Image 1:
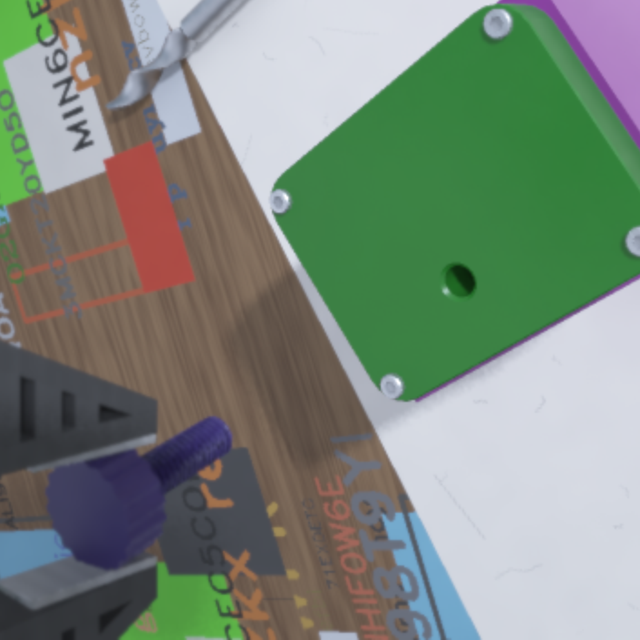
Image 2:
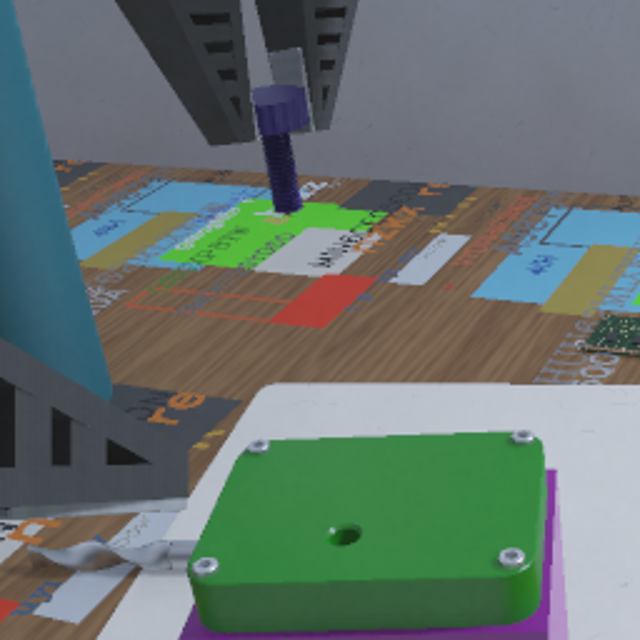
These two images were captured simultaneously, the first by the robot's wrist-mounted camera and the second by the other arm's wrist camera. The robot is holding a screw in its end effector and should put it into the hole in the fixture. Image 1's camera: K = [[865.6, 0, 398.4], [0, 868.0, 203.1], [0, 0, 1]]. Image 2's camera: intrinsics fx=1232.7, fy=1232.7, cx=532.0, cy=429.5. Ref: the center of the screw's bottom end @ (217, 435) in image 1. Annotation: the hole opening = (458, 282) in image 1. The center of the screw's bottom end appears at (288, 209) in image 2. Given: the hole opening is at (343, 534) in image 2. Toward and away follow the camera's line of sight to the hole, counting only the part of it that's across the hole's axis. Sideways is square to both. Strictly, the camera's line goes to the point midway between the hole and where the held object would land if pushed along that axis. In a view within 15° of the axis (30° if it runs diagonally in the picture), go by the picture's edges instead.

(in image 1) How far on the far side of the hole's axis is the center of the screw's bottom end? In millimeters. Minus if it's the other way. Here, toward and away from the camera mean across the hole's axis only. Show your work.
Image 1: tip at (217, 435), hole at (458, 282)
Image 2: tip at (288, 209), hole at (343, 534)
Let g be the gap along the axis, d the offset away from image 1's camera, and s the offset downward in image 1
s ≈ 0.7 mm
In image 1 it looks 40.3 mm out along the axis: 0.5 g + 0.86 d = 40.3
In image 2 it looks 66.8 mm out along the axis: 0.82 g + 0.16 d - 0.54 s = 66.8
Solving: g = 82.1 mm, d = -0.9 mm
Final answer: -0.9
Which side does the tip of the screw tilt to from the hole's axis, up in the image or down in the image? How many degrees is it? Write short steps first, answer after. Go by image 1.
Tip at (217, 435)
20 mm back along its center line: (107, 502)
If it were straight, that would be at (107, 502)
The difference has a component of 0.0 px up in the image
At about 8.29 px/mm, that's 0.0 / 8.29 = 0.0 mm
Its rear end leans asin(0.0 / 20) = 0° that way
Final answer: 0°
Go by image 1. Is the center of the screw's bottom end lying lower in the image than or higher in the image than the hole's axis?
lower
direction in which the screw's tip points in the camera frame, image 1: [0.49, -0.18, 0.85]
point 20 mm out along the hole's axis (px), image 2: (331, 463)
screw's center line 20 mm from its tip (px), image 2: (270, 111)
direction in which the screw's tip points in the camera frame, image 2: [0.07, 0.85, 0.51]
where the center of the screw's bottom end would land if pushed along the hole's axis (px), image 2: (347, 536)
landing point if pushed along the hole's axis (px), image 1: (463, 282)
